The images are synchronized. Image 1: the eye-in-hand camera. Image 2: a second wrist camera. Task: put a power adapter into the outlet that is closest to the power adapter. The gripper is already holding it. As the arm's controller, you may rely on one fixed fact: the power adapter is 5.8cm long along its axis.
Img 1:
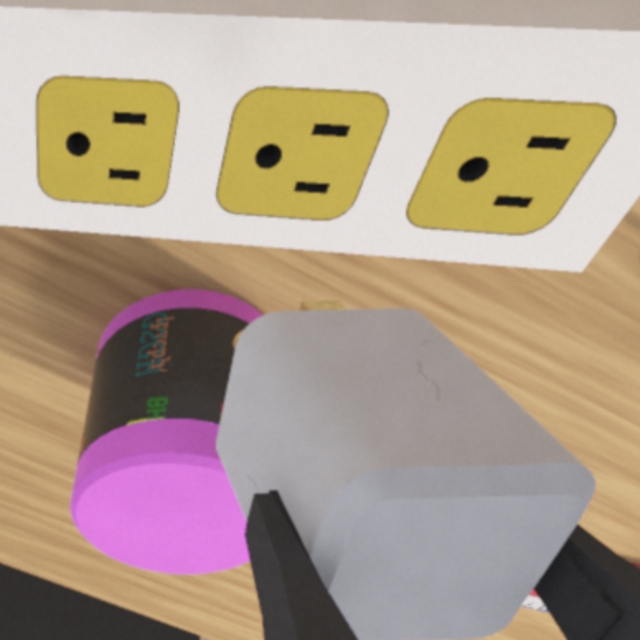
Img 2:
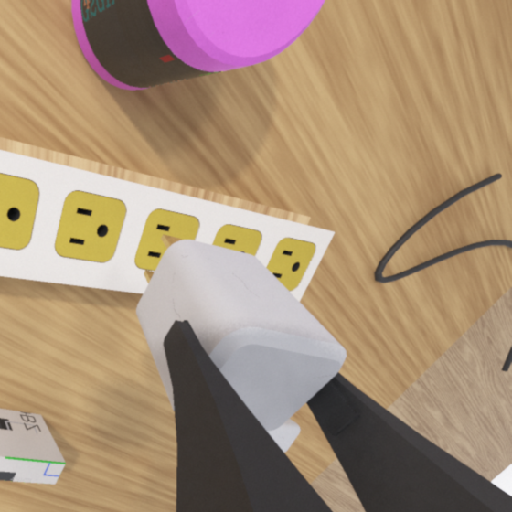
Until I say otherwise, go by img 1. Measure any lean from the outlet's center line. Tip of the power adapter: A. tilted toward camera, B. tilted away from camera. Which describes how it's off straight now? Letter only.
B
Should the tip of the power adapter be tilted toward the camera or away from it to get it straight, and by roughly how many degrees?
Toward the camera, 11.8°
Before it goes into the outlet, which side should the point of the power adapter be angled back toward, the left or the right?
It should be angled back toward the right.
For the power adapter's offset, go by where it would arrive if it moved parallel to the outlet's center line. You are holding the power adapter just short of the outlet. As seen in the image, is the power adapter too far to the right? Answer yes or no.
No
